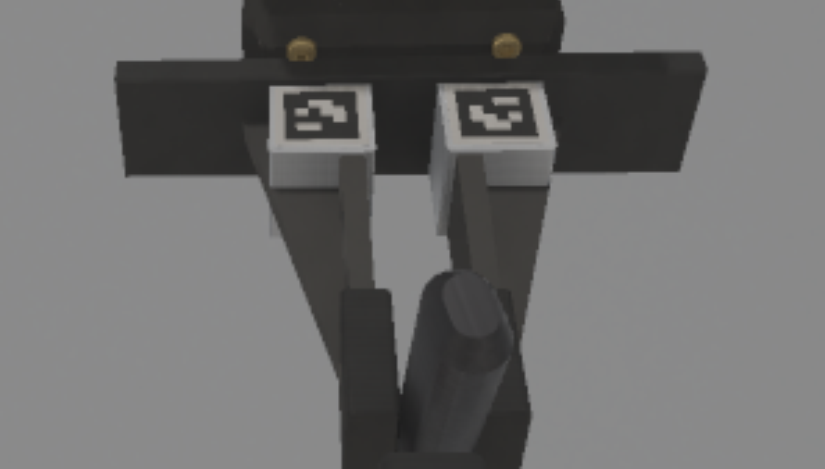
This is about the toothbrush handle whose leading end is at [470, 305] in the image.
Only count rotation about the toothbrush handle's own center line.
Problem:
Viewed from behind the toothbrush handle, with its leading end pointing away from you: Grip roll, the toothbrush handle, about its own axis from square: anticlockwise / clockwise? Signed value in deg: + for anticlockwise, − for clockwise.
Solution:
-16
